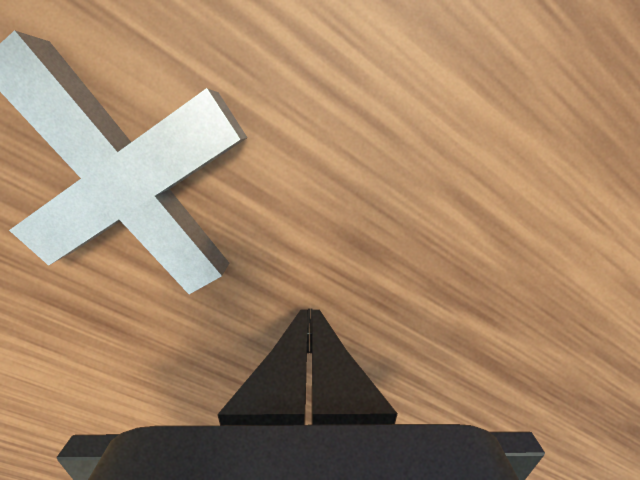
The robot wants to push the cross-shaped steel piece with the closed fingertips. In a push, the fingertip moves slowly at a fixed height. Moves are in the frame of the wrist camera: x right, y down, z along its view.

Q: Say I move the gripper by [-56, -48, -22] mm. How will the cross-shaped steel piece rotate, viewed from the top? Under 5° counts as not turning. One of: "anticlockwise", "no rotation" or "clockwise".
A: clockwise

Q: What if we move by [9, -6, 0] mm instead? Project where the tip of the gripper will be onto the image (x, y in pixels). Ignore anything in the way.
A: [329, 305]

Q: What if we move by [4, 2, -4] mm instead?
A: [318, 325]

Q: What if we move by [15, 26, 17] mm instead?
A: [340, 358]
